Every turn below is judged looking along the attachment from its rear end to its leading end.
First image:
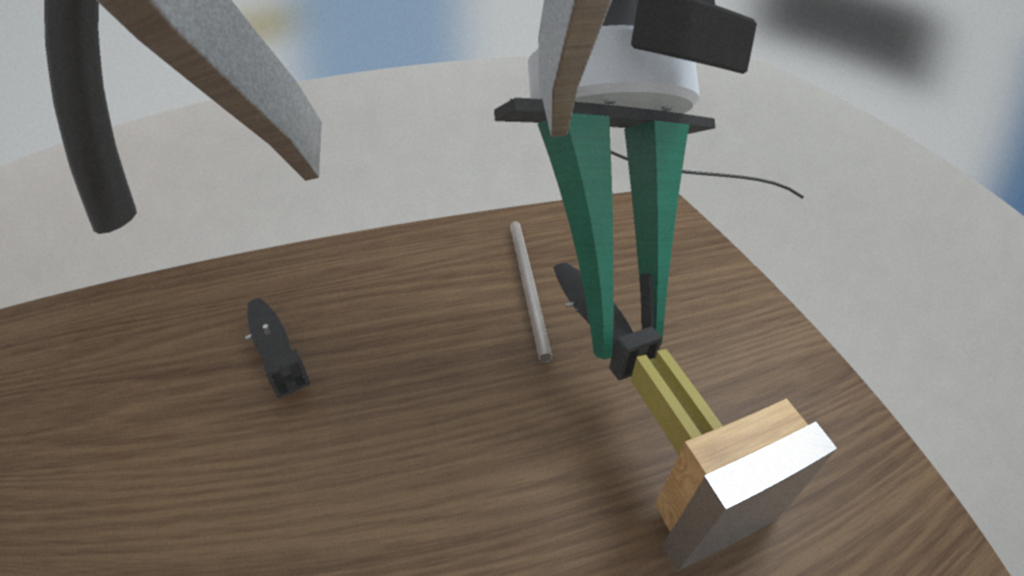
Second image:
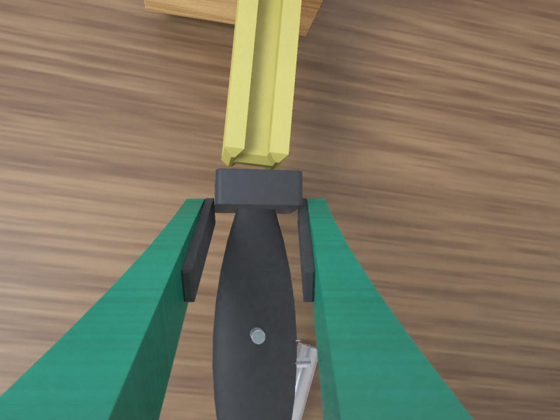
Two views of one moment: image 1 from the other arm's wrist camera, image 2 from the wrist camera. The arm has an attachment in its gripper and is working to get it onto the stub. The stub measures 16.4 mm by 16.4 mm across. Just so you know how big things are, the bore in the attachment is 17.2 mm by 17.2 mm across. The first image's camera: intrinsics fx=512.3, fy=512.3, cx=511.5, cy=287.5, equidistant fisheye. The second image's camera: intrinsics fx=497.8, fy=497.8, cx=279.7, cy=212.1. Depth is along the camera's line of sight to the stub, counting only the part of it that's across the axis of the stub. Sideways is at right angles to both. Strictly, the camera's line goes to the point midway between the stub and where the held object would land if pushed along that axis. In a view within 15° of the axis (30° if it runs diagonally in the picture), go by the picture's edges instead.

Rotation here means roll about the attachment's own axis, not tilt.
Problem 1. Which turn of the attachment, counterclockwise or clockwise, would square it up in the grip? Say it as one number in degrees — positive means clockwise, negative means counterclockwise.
-7.9

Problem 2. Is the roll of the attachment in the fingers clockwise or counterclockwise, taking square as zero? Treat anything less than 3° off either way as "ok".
clockwise
